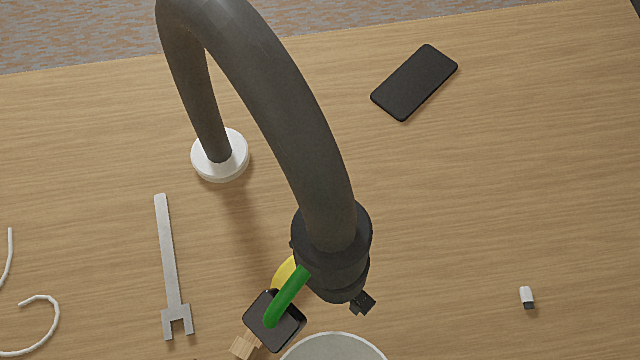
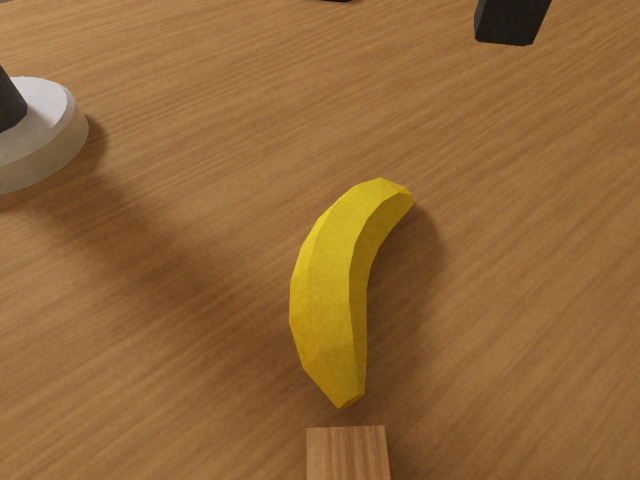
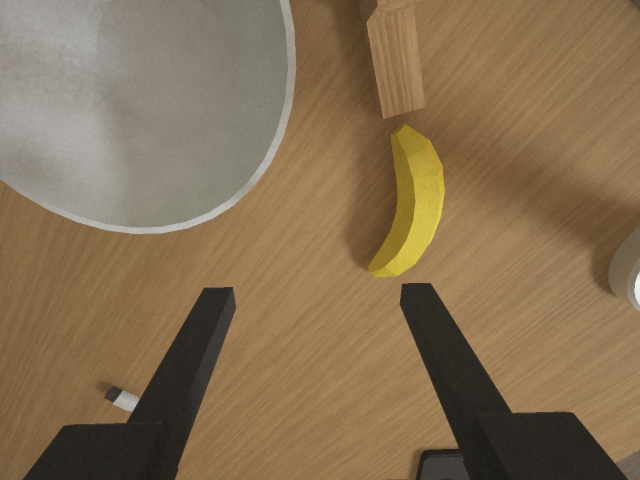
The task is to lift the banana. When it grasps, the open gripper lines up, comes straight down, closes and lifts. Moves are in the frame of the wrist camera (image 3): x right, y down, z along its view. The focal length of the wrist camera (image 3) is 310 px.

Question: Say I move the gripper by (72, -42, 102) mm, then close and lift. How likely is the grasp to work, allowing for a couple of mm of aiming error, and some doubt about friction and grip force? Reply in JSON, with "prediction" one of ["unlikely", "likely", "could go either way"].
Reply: {"prediction": "likely"}
